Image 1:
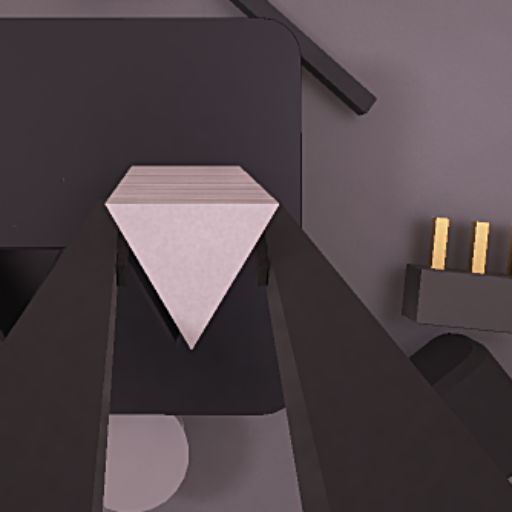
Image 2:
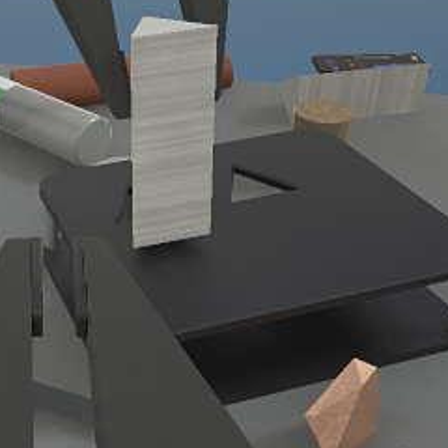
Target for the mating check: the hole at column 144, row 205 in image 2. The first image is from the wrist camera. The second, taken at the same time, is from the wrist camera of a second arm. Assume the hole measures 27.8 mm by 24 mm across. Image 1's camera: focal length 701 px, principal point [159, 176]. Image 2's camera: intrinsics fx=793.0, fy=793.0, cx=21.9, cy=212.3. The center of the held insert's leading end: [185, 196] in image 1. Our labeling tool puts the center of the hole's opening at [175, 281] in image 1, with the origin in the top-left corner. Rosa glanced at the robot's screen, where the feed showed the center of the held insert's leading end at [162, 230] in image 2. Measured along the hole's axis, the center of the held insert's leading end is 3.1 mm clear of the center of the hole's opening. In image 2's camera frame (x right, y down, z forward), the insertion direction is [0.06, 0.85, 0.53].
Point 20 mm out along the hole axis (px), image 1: [176, 293]
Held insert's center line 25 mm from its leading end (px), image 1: [187, 211]
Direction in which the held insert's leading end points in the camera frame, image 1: [0.02, -0.10, 0.99]
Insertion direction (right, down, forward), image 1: [0.01, 0.00, 1.00]
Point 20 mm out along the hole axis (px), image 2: [145, 156]
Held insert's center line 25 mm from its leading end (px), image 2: [162, 162]
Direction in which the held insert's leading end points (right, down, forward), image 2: [0.07, 0.90, 0.44]
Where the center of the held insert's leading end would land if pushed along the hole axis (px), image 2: [162, 238]
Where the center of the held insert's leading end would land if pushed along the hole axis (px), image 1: [185, 196]
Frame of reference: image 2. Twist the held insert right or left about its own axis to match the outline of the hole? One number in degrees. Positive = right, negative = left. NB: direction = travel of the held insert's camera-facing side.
0.0
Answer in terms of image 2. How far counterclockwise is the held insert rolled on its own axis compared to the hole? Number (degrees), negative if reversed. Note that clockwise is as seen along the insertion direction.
0.0
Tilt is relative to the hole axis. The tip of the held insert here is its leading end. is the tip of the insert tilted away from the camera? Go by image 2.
no
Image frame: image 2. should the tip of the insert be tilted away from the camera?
yes
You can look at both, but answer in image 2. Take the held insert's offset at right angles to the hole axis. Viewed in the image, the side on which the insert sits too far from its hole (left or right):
Right
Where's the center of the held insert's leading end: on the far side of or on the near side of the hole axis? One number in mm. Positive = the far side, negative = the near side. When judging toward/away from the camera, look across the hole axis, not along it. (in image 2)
-21.3
